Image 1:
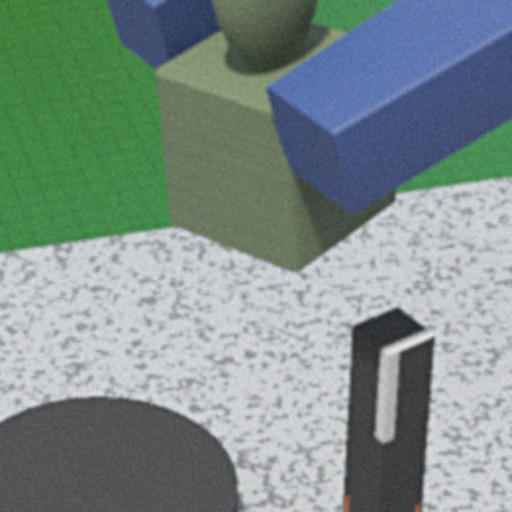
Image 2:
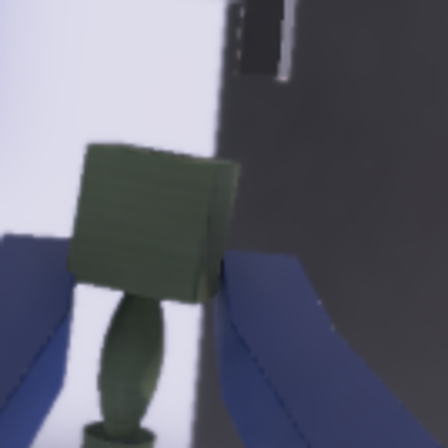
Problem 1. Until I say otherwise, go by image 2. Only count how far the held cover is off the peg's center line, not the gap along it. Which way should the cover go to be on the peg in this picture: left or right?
right
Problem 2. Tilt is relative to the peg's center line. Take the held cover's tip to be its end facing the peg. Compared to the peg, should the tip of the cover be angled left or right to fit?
Left.
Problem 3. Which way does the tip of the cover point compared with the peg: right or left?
Right
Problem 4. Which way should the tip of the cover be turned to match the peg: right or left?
Left
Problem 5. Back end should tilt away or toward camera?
toward
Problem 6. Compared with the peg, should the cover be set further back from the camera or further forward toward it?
Further forward
